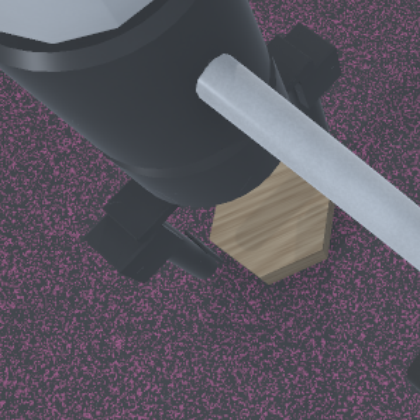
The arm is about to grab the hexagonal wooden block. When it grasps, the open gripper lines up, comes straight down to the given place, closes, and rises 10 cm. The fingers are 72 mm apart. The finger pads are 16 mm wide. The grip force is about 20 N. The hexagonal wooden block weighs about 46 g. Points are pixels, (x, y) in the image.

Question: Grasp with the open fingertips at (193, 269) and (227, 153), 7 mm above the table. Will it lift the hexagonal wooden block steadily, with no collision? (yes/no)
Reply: no
